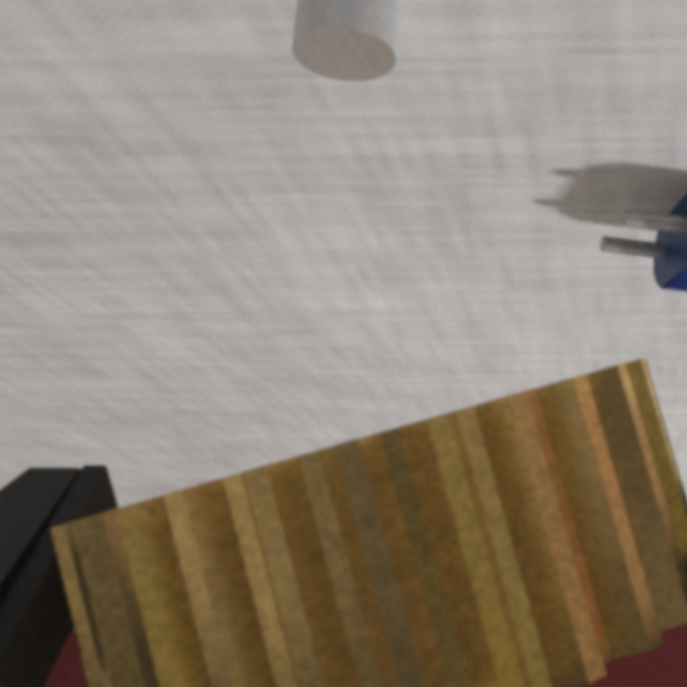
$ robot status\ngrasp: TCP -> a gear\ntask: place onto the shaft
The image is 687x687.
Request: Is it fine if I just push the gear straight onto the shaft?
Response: No. Swing the gear's rear end 20° to the left and 11° nearer to the camera, pivoting on its leading end. Move the gear 4.9 mm to the left and 13.0 mm nearer to the camera. Then slide it straight on.
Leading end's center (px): (364,438)
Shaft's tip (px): (344,55)
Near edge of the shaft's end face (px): (345,27)
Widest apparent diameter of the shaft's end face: 105 px
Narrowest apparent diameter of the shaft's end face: 53 px
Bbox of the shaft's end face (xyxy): [291, 27, 395, 81]
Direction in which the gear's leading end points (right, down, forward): [-0.28, -0.96, 0.08]
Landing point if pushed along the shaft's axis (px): (388,124)
